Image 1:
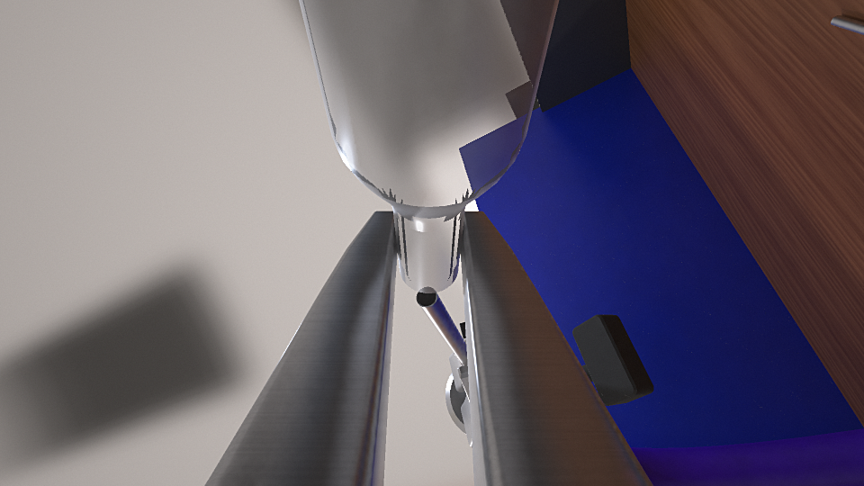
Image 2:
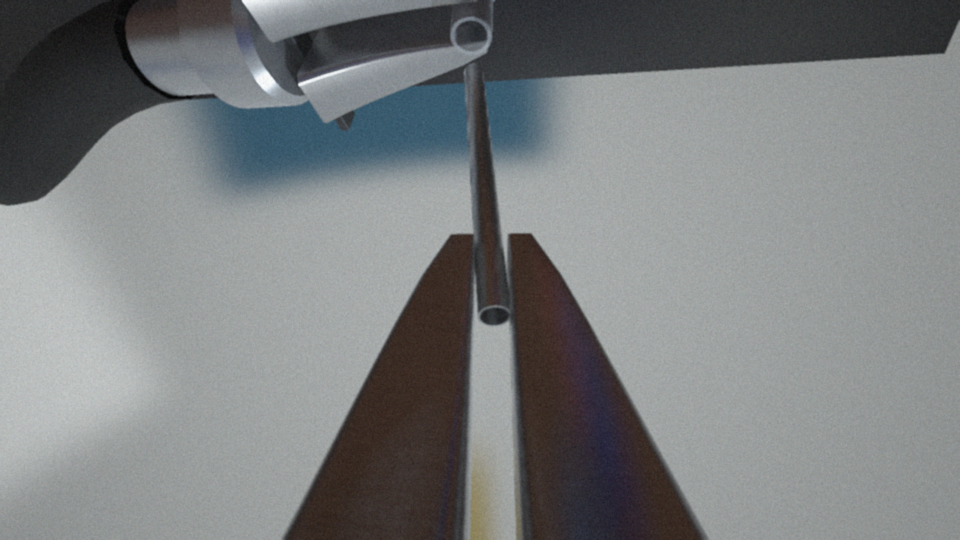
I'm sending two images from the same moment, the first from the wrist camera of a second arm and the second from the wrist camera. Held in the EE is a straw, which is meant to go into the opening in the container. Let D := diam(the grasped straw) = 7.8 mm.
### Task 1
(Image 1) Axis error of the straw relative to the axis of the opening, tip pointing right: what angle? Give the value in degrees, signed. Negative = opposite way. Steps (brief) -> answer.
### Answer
Tip at [426, 297]
50 mm back along its center line: [450, 333]
If it were straight, that would be at [427, 348]
The difference has a component of 23.5 px right
At about 2.19 px/mm, that's 23.5 / 2.19 = 10.7 mm
Its back end leans asin(10.7 / 50) = 12° that way, so its tip points left
Answer: -12

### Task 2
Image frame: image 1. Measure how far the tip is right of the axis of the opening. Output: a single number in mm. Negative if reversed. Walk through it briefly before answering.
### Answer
Tip at [426, 297], opening at [428, 267]
Gap along the axis ≈ 22.9 mm
Pushed straight in, it lands at [426, 262]
Its miss has a component of 2.4 px left
Scale that way ≈ 3.21 px/mm
Offset = 2.4 / 3.21 = 0.7 mm
Answer: -0.7

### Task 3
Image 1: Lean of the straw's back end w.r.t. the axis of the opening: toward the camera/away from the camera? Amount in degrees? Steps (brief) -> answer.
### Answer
Tip at [426, 297]
50 mm back along its center line: [450, 333]
If it were straight, that would be at [427, 348]
The difference has a component of 13.0 px away from the camera
At about 2.08 px/mm, that's 13.0 / 2.08 = 6.2 mm
Its back end leans asin(6.2 / 50) = 7° that way, so its tip points toward the camera
Answer: Away, 7°

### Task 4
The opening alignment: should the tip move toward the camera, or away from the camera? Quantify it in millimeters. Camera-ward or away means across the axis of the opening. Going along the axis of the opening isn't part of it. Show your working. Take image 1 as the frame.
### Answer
Image 1: tip at [426, 297], opening at [428, 267]
Image 2: tip at [473, 72], opening at [470, 36]
Let g be the gap along the axis, d the offset away from image 1's camera, and s the offset to the right in image 1
s ≈ -0.7 mm
In image 1 it looks 10.4 mm out along the axis: 0.52 g - 0.85 d = 10.4
In image 2 it looks 2.0 mm across the axis (right is positive): 0.96 d - 0.29 s = 2.0
Solving: g = 23.1 mm, d = 1.9 mm
Answer: Toward, 1.9 mm
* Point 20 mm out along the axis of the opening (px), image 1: [428, 297]
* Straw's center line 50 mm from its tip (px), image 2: [479, 138]
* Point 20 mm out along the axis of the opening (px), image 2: [469, 67]
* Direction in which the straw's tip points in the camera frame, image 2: [-0.04, -0.73, 0.68]
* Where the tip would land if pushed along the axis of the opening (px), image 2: [475, 37]
